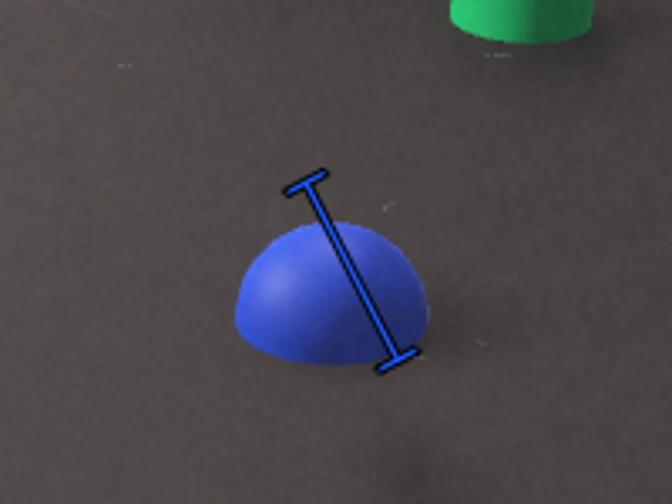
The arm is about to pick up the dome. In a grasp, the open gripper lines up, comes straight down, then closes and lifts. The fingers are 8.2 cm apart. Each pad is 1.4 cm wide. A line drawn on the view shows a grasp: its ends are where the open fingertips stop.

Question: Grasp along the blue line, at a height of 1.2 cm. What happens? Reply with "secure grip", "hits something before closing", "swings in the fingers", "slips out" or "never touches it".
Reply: slips out
